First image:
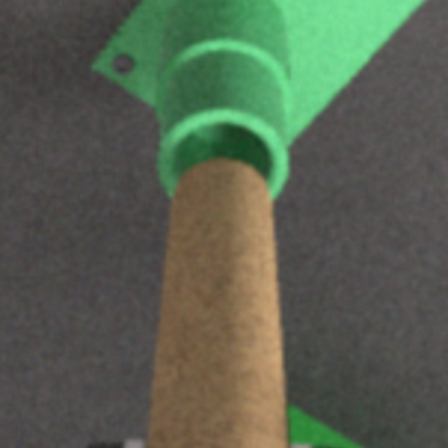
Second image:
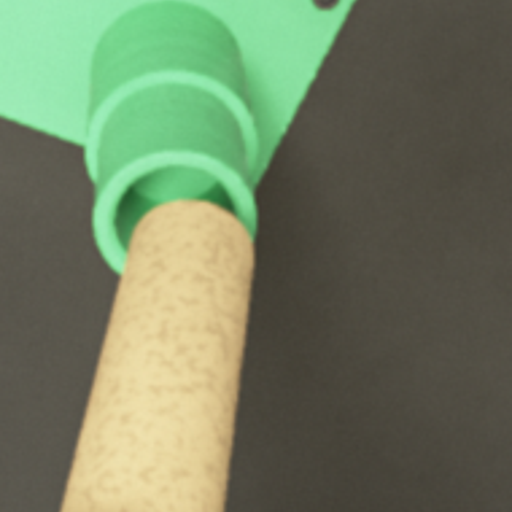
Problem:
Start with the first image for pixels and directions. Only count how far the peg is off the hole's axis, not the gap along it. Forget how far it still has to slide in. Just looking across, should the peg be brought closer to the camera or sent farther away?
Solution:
closer
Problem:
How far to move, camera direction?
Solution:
2 mm toward the camera.
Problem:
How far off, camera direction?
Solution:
2 mm too far from the camera.
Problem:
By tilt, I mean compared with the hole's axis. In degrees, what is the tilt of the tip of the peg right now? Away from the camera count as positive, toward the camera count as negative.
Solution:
+8.2°
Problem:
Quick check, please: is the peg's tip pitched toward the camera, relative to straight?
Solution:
No
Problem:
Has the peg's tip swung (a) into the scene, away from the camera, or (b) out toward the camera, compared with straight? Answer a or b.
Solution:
a
